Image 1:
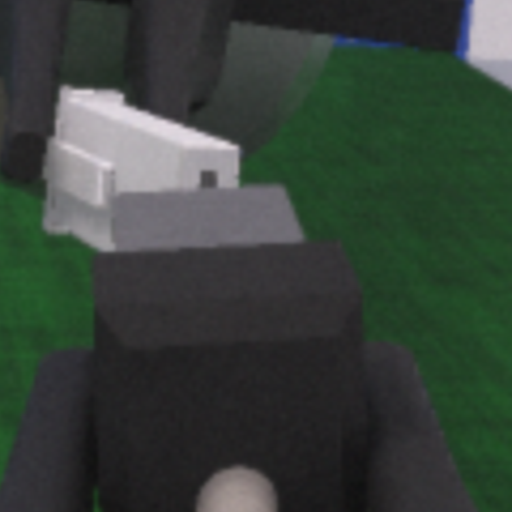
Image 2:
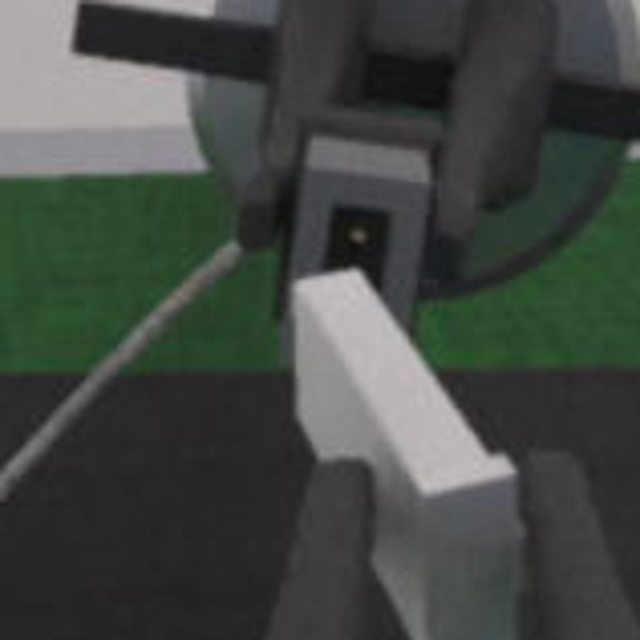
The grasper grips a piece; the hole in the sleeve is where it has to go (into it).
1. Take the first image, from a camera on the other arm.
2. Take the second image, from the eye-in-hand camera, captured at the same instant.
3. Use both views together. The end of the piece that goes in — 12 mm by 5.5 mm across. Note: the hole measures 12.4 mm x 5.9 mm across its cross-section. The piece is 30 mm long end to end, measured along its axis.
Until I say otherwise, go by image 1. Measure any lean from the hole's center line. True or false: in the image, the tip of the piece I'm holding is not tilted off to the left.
True

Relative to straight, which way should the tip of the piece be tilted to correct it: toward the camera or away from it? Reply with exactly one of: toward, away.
away

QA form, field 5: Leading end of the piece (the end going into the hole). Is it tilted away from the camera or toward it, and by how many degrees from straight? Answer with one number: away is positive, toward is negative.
-3°

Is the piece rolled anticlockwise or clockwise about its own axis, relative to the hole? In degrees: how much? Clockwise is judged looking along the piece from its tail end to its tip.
anticlockwise, 11 degrees

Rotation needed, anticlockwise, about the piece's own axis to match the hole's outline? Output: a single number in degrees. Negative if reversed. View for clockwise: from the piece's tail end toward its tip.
-11

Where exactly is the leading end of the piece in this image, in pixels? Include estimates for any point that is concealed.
(204, 219)

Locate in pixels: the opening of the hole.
(202, 320)

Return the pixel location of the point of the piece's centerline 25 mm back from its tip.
(97, 167)

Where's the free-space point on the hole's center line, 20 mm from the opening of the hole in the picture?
(182, 218)

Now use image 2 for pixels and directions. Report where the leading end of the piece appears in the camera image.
(328, 343)

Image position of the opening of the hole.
(353, 272)

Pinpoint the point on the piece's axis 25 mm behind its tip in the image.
(441, 534)

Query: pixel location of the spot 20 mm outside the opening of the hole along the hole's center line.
(349, 349)

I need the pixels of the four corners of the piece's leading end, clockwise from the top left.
(292, 279), (359, 267), (362, 404), (297, 418)

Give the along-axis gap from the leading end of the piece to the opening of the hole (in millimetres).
19.4 mm

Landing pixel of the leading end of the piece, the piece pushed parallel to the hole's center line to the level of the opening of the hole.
(335, 269)

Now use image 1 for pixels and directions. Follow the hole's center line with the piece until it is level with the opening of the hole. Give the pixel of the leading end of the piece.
(226, 318)
